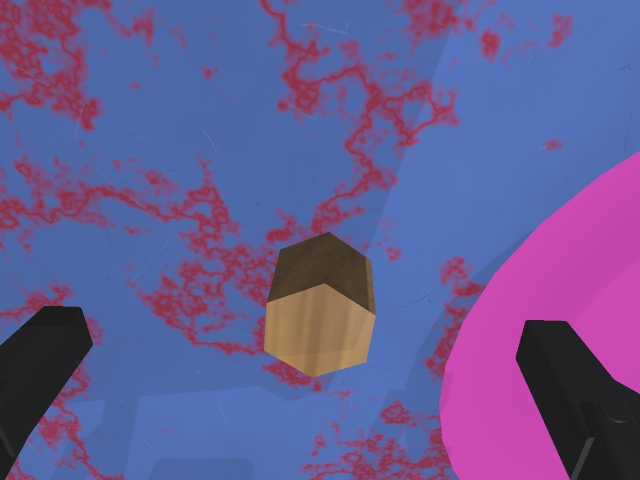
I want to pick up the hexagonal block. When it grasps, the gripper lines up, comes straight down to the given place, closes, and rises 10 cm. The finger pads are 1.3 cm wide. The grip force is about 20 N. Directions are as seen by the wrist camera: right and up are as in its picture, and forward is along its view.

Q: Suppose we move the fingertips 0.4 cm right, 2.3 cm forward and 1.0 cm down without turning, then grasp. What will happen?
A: The fingers miss it, and close on air.

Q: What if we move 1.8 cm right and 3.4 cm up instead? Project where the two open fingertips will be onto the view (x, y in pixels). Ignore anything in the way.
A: (158, 192) and (594, 200)

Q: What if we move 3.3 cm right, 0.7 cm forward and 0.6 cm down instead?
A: (222, 344) and (634, 357)
